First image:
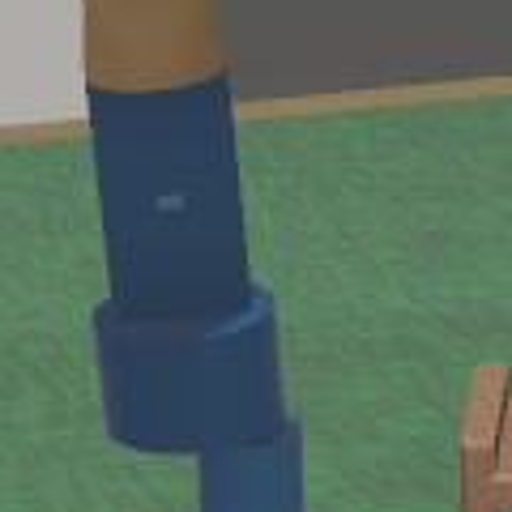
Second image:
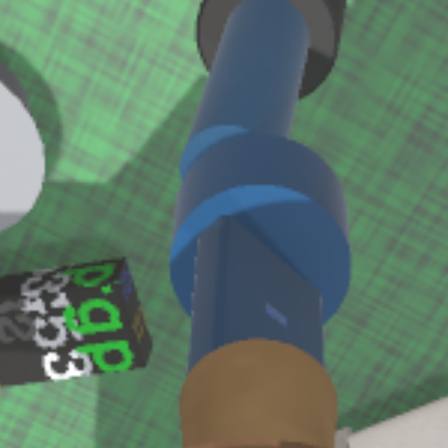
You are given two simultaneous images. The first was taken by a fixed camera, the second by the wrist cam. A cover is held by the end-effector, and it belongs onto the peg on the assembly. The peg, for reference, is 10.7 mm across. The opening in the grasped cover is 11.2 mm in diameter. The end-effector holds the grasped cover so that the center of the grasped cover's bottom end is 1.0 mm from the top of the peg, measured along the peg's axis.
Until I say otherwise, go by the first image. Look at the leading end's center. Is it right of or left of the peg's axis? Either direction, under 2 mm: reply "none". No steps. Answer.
left
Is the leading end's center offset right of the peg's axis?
no
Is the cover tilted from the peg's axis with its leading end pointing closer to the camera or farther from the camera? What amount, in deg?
4 degrees farther
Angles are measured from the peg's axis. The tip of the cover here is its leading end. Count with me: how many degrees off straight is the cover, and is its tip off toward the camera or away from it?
4 degrees, away from the camera.
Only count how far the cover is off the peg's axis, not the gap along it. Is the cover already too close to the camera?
No
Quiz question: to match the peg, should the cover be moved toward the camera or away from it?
Toward it
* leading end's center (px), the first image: (195, 419)
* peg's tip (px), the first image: (249, 428)
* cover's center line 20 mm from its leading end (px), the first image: (174, 231)
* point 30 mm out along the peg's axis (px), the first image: (239, 137)
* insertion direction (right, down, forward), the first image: [0.04, 0.97, 0.25]
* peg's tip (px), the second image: (229, 173)
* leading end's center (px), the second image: (261, 214)
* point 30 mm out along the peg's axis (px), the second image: (189, 320)
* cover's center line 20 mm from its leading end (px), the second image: (260, 310)
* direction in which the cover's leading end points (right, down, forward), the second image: [-0.01, -0.65, 0.76]
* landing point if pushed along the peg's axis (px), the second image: (262, 210)
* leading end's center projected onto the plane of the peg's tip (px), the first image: (195, 428)
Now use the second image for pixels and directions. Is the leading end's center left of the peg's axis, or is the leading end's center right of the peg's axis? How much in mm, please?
4 mm right
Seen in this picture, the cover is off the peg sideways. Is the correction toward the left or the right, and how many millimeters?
Toward the left, 4 mm
